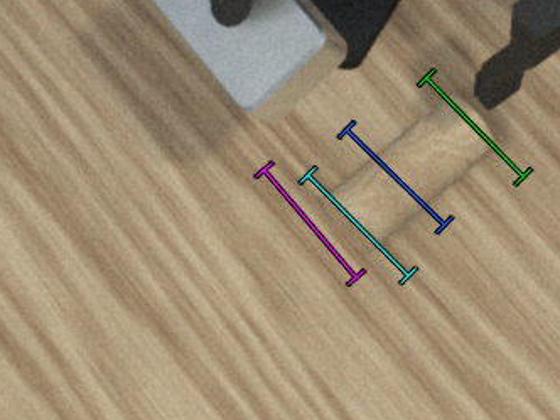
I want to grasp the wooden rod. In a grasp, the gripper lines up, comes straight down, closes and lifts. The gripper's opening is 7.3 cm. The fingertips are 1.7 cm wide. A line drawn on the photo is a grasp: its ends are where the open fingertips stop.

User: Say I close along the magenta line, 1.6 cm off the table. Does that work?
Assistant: No.
